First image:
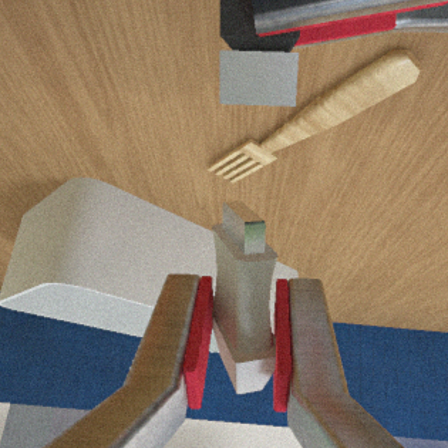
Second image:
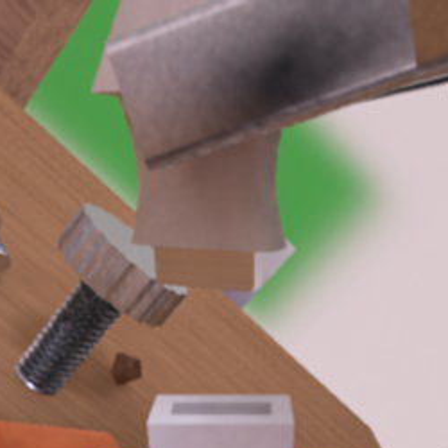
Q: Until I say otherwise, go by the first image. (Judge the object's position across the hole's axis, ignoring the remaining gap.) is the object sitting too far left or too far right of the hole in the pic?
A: too far left
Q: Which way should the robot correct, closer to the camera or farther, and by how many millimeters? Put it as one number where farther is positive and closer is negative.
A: -1.8 mm
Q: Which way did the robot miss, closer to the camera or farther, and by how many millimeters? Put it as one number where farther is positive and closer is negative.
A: +1.8 mm
